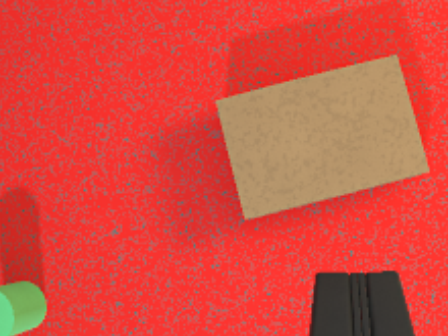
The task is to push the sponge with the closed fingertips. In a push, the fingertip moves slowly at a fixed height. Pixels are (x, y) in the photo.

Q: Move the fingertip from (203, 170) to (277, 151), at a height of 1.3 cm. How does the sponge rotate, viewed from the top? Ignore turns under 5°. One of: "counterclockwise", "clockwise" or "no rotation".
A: no rotation
